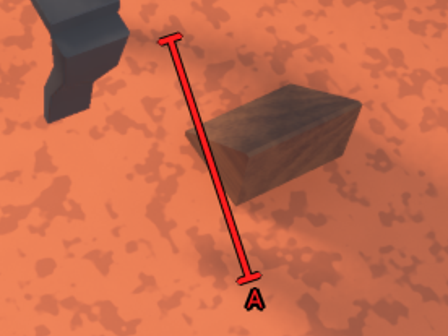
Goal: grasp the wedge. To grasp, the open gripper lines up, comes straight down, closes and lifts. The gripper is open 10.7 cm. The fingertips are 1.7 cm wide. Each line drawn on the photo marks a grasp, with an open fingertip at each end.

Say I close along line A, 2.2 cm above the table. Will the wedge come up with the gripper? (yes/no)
no
